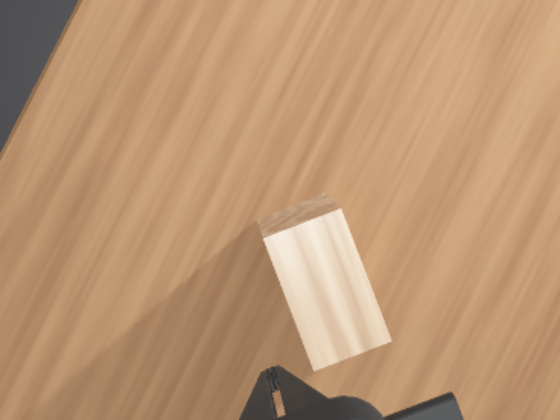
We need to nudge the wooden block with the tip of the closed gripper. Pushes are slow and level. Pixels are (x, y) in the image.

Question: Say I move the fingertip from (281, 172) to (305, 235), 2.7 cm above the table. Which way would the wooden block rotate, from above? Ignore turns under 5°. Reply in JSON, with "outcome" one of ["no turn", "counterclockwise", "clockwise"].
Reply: {"outcome": "no turn"}
